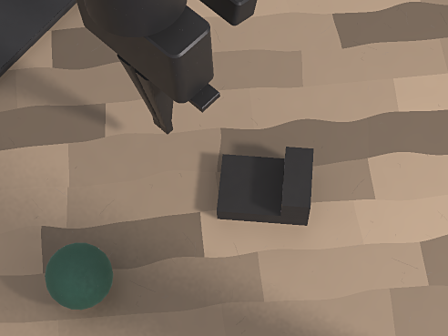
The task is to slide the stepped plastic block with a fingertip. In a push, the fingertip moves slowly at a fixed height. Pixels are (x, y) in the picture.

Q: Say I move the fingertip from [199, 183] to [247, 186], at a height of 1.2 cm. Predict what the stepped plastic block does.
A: It slides along with almost no turn.
